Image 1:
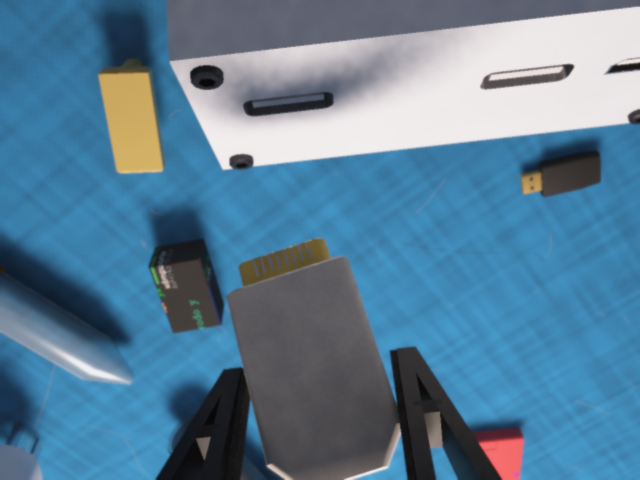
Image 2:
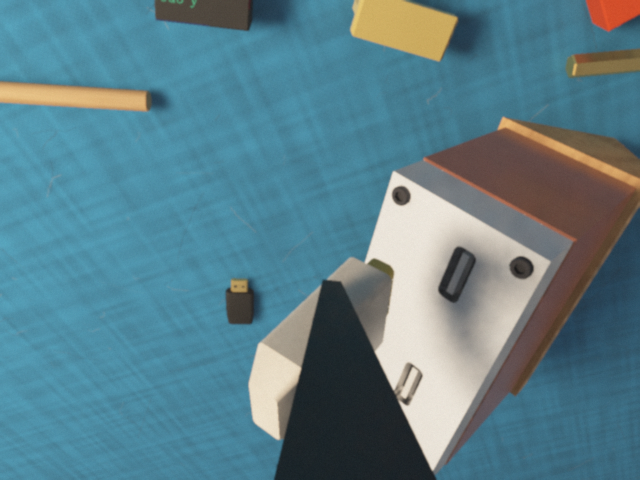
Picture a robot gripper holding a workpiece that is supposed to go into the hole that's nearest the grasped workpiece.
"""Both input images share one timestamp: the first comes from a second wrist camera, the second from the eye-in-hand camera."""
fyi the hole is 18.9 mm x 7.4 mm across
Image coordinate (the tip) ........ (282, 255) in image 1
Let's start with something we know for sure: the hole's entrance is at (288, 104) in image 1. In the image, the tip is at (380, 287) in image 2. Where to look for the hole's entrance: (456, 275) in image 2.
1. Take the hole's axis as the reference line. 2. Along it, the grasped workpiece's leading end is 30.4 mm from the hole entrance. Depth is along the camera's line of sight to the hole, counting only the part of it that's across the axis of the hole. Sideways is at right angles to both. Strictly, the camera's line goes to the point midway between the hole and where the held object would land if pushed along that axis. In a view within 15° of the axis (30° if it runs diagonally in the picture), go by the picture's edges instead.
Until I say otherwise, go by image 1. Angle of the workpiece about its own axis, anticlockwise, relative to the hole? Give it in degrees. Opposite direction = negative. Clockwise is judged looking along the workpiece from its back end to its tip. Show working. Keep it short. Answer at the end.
Across its tip, its midline runs from (240, 269) to (325, 241)
Matched to the hole, that would run from (239, 268) to (325, 243)
So it's rolled about 5° anticlockwise
Answer: 5
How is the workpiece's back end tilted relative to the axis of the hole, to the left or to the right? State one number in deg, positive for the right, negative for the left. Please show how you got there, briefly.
Tip at (282, 255)
30 mm back along its center line: (323, 396)
If it were straight, that would be at (296, 404)
The difference has a component of 27.0 px to the right
At about 5.22 px/mm, that's 27.0 / 5.22 = 5.2 mm
Its back end leans asin(5.2 / 30) = 10° that way, so its tip points to the left
Answer: 10
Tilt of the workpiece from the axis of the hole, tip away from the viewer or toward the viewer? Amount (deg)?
Away, 8 degrees
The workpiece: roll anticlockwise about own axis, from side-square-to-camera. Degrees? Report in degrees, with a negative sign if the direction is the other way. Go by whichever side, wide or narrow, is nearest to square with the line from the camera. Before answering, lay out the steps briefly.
Across its tip, its midline runs from (240, 269) to (325, 241)
Square to the camera, that would run from (239, 268) to (325, 243)
So it's rolled about 5° anticlockwise
Answer: 5
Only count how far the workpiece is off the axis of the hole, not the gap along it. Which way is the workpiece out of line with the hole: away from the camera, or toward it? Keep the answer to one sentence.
It is out of line away from the camera.
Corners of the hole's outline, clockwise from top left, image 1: (241, 101), (333, 90), (333, 107), (246, 117)
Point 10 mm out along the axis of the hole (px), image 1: (293, 148)
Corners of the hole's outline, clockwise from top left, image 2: (456, 243), (478, 256), (455, 305), (435, 292)
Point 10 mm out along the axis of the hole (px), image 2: (438, 287)
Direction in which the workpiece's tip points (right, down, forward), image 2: [0.60, -0.51, 0.62]
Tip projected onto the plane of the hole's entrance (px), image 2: (441, 249)
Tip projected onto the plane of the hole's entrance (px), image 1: (270, 122)
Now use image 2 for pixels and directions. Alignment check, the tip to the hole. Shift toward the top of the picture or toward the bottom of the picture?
Down
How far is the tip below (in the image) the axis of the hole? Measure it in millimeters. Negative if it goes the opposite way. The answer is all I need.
-8.6
